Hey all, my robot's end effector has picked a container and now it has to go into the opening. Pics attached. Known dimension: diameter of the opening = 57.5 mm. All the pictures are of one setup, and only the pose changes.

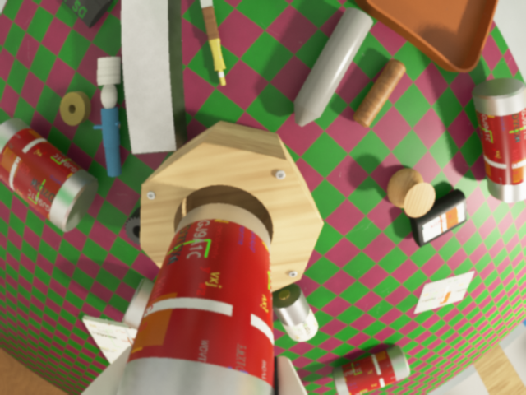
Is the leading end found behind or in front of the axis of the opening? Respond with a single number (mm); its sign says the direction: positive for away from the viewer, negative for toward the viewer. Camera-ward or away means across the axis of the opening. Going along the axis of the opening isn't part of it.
4.1
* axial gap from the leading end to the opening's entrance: 3.9 mm

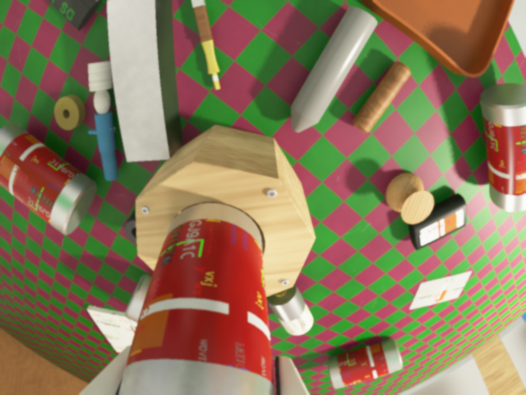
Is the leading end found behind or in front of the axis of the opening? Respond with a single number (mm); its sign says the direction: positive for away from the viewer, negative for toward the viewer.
-4.0
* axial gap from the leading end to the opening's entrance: 2.5 mm

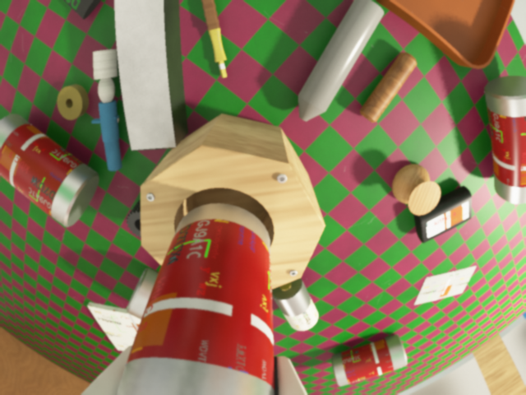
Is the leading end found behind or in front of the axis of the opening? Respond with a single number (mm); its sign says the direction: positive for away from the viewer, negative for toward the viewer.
3.9
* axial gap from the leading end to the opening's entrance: 3.2 mm

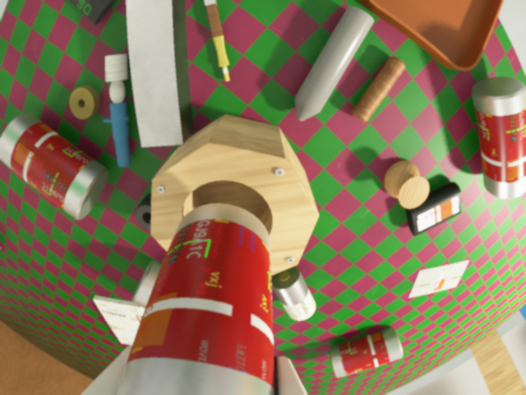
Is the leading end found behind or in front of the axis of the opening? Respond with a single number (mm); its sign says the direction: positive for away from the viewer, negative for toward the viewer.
0.0
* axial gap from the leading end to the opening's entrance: 19.7 mm

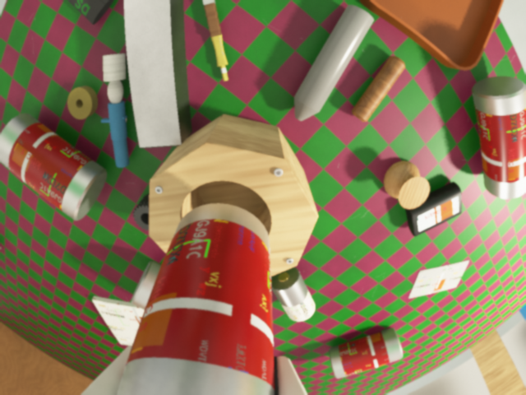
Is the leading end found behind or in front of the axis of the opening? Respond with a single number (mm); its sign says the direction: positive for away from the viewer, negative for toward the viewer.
0.4
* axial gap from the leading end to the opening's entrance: 18.1 mm

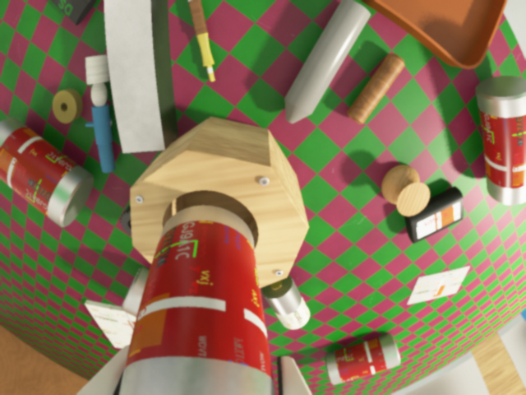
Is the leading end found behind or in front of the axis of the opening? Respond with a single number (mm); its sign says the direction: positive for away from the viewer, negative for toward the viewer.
2.6
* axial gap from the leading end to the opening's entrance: 6.5 mm

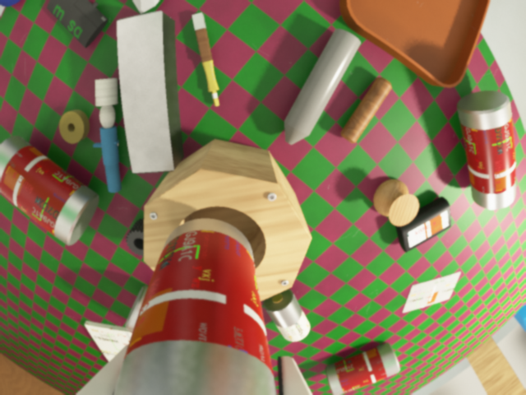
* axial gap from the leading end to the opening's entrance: 10.8 mm

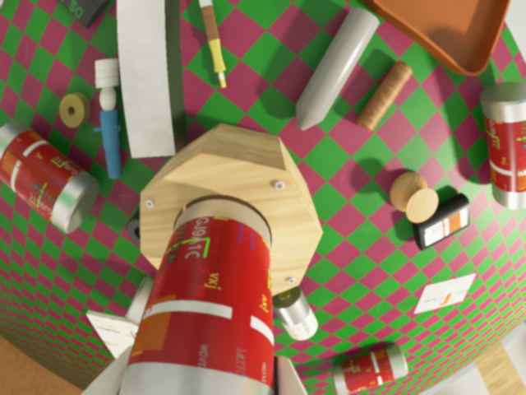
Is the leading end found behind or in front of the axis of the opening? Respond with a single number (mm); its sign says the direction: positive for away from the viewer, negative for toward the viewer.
-3.4
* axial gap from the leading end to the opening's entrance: 2.4 mm
